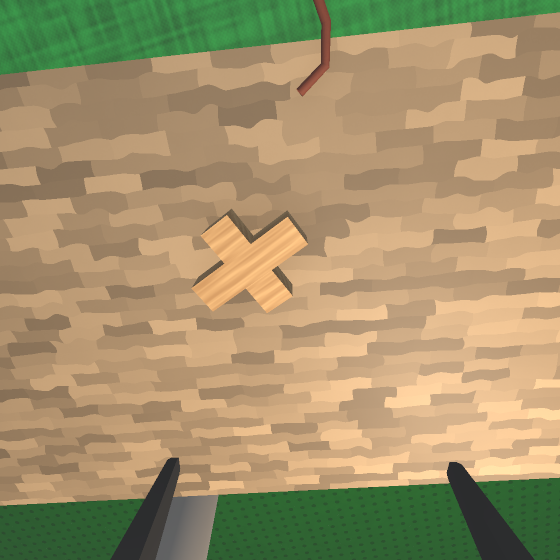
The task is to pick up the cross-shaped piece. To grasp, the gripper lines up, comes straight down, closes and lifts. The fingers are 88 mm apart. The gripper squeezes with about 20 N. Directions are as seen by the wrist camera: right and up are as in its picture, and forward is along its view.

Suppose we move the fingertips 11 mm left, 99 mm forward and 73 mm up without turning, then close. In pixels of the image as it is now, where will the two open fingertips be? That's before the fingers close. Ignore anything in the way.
(208, 260) and (352, 261)

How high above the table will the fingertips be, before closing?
11 mm

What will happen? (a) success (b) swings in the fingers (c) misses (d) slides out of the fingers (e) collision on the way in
a

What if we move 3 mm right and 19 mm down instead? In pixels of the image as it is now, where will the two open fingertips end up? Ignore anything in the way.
(187, 520) and (455, 525)

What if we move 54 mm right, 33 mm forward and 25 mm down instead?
(330, 481) and (539, 485)

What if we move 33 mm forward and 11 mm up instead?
(201, 395) and (410, 398)
